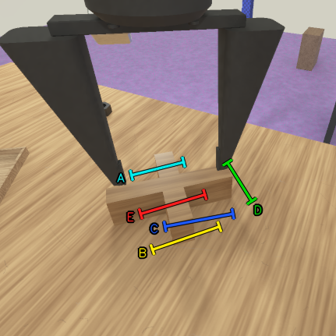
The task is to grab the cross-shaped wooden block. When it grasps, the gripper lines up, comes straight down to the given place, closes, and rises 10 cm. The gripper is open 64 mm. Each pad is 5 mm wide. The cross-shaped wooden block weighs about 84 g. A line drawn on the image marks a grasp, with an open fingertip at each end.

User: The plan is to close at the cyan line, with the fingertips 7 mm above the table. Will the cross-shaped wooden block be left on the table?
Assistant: Yes.
